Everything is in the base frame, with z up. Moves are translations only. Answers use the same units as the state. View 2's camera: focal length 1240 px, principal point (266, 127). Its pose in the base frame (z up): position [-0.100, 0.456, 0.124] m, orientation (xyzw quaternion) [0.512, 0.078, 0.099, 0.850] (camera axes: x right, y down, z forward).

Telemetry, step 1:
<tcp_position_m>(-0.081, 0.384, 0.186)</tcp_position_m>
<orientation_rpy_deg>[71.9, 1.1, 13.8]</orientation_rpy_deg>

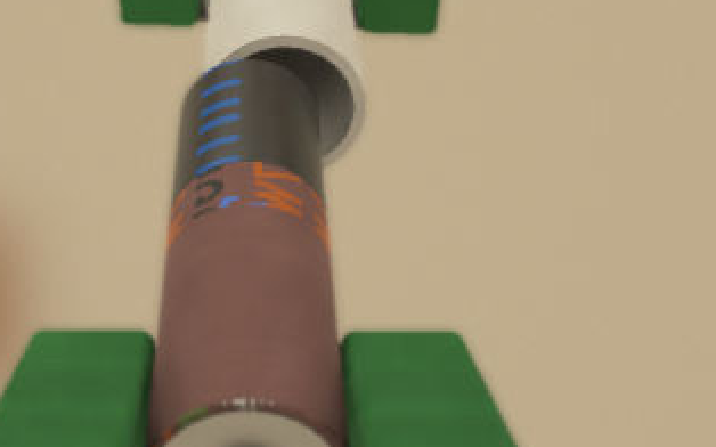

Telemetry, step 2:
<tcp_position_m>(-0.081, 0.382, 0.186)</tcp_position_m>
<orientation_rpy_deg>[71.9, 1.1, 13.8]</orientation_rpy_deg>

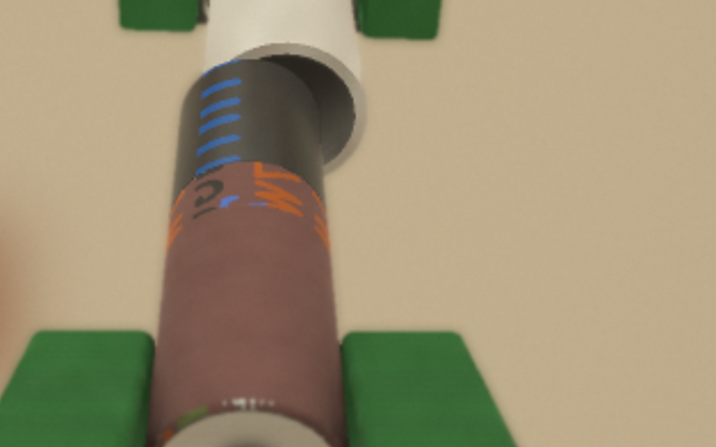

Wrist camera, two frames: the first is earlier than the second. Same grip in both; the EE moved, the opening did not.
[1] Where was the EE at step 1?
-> (-0.081, 0.384, 0.186)
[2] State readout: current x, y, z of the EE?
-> (-0.081, 0.382, 0.186)
